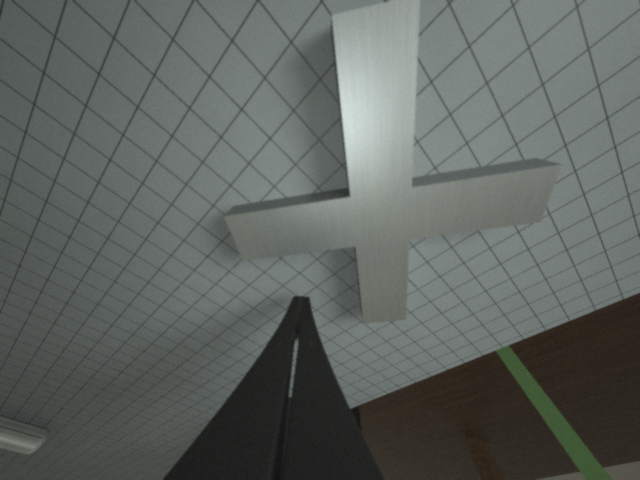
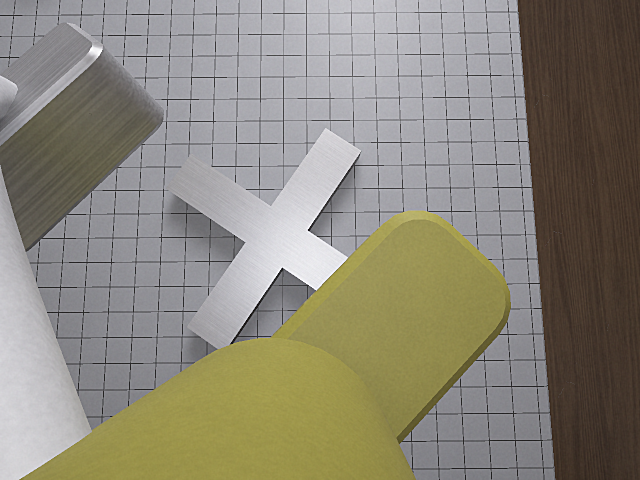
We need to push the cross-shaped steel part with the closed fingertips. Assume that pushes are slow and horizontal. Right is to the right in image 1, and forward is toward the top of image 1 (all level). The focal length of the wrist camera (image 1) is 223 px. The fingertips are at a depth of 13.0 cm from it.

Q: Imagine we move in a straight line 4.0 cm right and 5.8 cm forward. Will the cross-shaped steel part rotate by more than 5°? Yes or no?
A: No

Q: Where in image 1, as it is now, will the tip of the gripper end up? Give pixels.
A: (385, 205)
